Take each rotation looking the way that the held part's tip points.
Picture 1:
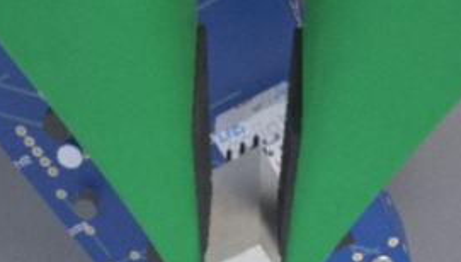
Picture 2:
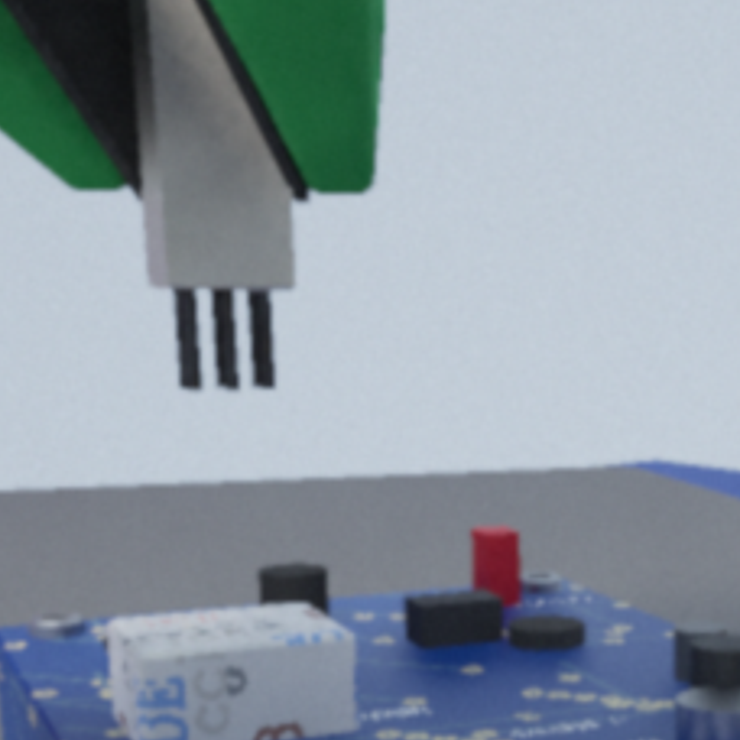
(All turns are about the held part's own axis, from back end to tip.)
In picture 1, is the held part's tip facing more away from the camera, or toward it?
away

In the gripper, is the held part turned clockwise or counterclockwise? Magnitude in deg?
counterclockwise, 32 degrees
